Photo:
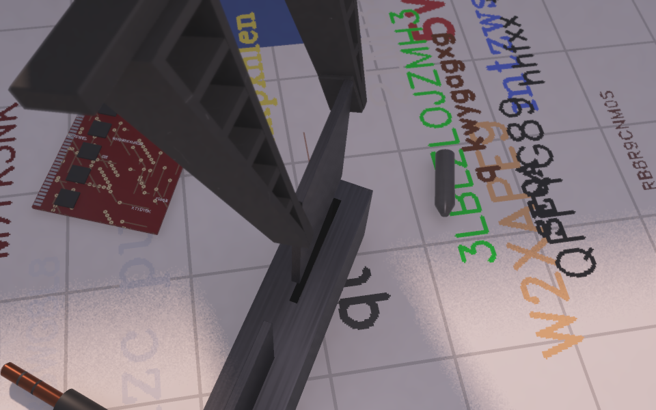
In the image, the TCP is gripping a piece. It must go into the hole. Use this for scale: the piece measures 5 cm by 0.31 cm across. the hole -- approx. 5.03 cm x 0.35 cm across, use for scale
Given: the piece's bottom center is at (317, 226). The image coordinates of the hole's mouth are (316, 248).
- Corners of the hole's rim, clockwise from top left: (333, 197), (341, 200), (297, 303), (289, 300)
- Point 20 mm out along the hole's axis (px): (318, 224)
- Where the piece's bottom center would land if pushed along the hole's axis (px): (316, 248)
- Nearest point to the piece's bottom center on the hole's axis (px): (318, 226)
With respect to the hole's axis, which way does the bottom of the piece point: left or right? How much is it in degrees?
0.0°
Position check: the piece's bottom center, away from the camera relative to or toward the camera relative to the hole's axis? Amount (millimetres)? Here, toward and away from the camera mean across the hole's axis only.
0 mm
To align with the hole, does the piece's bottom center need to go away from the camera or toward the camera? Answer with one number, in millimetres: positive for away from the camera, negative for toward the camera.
0
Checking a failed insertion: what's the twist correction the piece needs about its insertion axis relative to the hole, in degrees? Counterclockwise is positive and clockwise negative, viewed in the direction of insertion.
-1.7°
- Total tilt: 0.0°
